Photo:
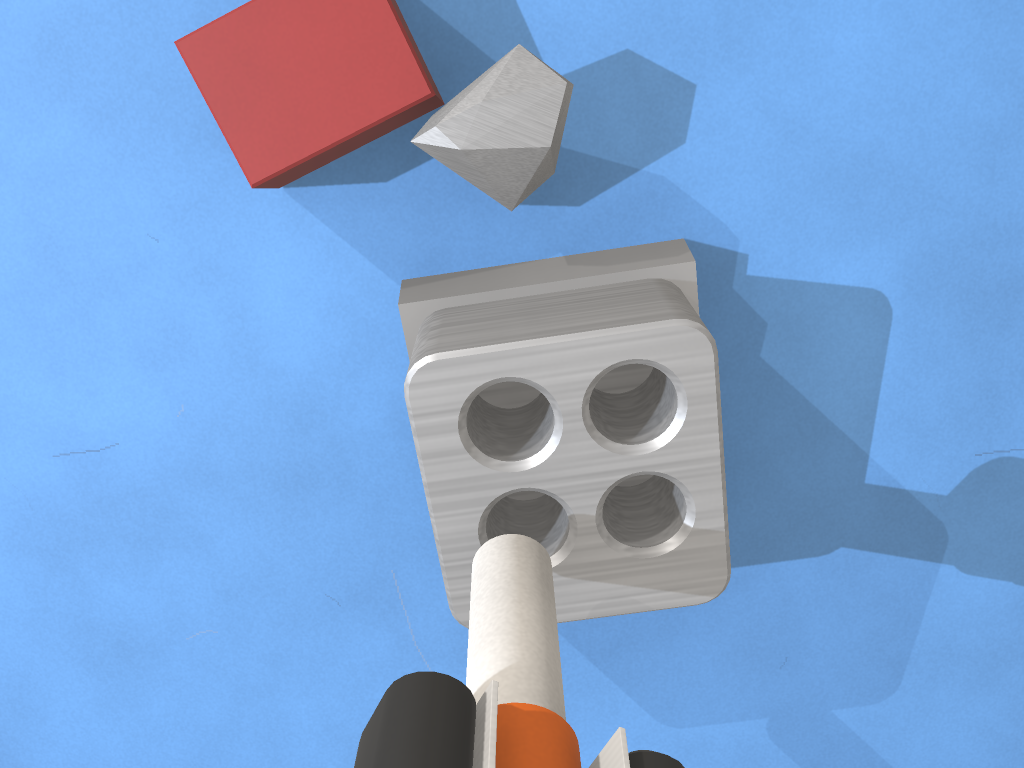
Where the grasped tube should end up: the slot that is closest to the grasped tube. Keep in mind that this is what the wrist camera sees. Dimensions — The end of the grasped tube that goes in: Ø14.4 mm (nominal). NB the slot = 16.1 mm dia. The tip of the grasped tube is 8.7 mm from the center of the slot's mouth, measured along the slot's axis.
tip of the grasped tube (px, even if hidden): (511,564)
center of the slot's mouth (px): (527,531)
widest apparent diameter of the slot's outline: 84 px
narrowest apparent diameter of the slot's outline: 72 px
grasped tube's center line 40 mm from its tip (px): (515,731)
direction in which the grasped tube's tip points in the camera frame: [-0.01, -0.39, 0.92]
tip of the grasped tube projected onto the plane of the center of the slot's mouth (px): (511,538)
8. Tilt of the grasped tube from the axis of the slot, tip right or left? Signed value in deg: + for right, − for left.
0
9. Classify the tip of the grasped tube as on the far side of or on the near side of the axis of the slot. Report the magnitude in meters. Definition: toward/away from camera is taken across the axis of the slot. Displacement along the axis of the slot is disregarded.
far side, 0.001 m
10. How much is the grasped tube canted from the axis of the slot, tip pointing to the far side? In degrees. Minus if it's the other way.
-1
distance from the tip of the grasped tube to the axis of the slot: 0.004 m
